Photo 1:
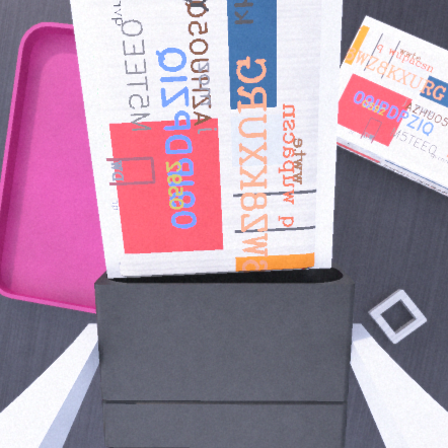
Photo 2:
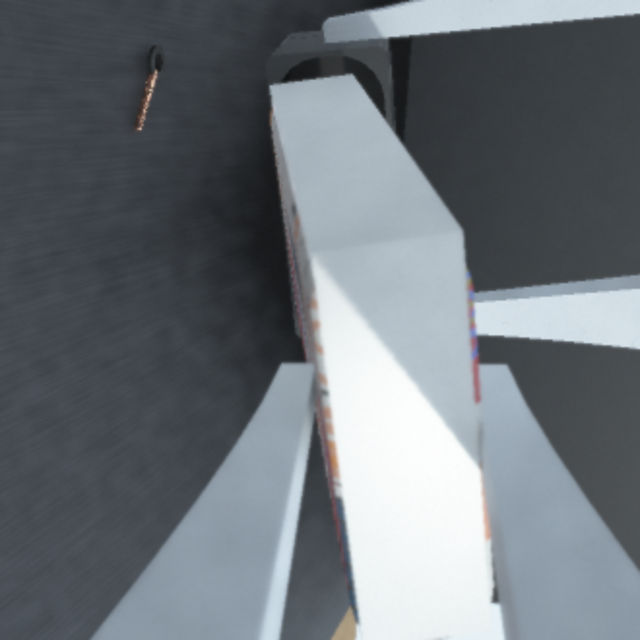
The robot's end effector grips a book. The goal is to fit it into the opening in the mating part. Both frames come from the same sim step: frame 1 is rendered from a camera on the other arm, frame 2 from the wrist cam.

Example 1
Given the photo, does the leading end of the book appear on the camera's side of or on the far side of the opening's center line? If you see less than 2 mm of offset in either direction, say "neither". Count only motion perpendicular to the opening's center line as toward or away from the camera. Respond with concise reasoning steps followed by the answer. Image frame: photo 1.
Photo 1: tip at x=216, y=261, opening at x=224, y=272
Photo 2: tip at x=327, y=212, opening at x=339, y=200
Let g be the gap along the axis, d the offset away from photo 1's camera, and s the offset to the right in photo 1
s ≈ -2.1 mm
In photo 1 it looks 3.5 mm out along the axis: 0.97 g + 0.23 d = 3.5
In photo 2 it looks -2.1 mm across the axis (right is positive): -0.96 d - 0.3 s = -2.1
Solving: g = 2.9 mm, d = 2.8 mm
Answer: far side
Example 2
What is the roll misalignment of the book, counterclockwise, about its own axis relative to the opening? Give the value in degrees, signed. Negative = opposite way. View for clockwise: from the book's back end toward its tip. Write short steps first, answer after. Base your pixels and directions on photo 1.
Across its tip, its midline runs from x=111, y=266 to x=323, y=256
Matched to the opening, that would run from x=111, y=265 to x=323, y=256
So it's rolled about 1° counterclockwise
Answer: 1
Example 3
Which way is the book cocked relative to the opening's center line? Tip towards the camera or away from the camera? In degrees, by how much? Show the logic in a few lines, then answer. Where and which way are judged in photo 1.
If it were straight, the book would be seen about 78° from end-on
It's seen about 69° from end-on
Its back end leans 78 - 69 = 9° towards the camera, so its tip points away from the camera
Answer: 9 deg away
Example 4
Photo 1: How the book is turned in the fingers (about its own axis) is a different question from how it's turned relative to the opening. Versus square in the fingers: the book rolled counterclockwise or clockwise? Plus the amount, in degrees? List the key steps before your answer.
Across its tip, its midline runs from x=111, y=266 to x=323, y=256
Square in the fingers, that would run from x=113, y=262 to x=324, y=259
So it's rolled about 5° counterclockwise
Answer: 5 deg counterclockwise
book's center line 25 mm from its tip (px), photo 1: x=212, y=178
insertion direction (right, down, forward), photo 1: [0.01, 0.97, 0.26]
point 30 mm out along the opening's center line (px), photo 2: x=331, y=234
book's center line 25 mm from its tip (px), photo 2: x=338, y=244
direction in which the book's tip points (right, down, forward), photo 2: [-0.10, -0.38, 0.92]
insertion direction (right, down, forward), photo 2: [0.06, -0.36, 0.93]
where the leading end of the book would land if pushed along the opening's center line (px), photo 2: x=328, y=209
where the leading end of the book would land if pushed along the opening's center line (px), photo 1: x=216, y=270
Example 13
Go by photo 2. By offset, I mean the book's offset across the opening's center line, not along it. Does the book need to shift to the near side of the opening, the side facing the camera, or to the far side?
near
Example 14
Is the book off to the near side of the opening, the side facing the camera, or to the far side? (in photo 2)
far
